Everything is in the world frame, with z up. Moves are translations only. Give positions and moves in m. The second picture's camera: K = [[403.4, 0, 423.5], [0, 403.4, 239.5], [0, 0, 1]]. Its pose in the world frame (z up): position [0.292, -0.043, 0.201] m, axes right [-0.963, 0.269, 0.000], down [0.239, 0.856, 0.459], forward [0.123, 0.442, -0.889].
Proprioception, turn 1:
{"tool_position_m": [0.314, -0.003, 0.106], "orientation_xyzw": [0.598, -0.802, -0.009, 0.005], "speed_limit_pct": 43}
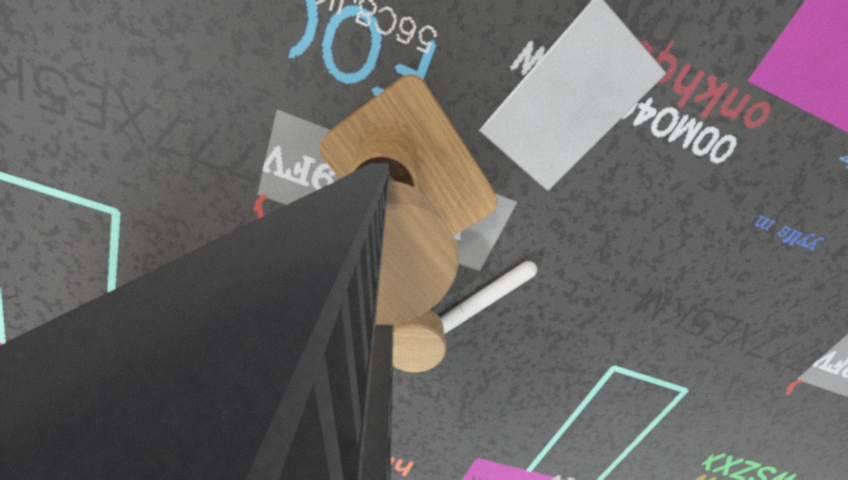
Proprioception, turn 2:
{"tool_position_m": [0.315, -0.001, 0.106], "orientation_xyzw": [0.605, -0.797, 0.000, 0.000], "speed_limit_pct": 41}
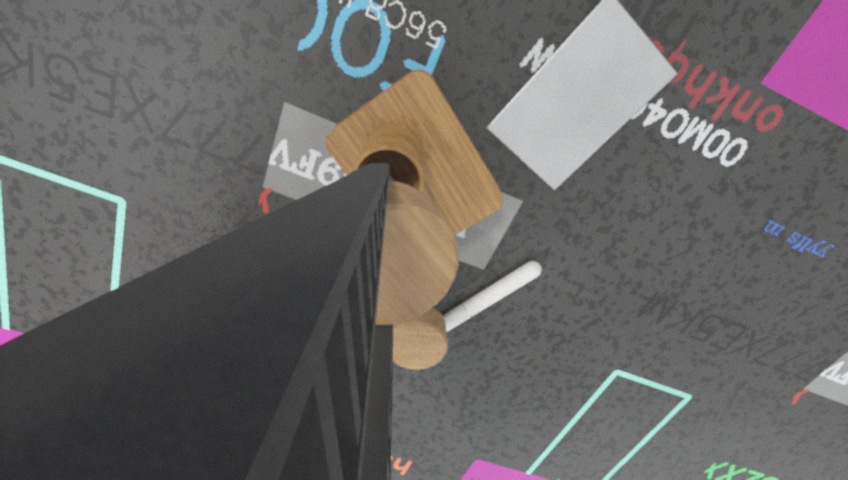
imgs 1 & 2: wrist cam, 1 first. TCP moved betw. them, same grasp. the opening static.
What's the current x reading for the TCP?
0.315
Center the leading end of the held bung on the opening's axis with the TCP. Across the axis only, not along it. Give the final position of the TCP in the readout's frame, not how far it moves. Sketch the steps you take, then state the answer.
Now at [0.315, -0.001, 0.106]
Move by [-0.004, 0.002, 0.000]
x: 0.315 - 0.004 = 0.311
y: -0.001 + 0.002 = 0.001
z: 0.106 + 0.000 = 0.106
Final answer: [0.311, 0.001, 0.106]
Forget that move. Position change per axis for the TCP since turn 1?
[0.001, 0.002, 0.000]
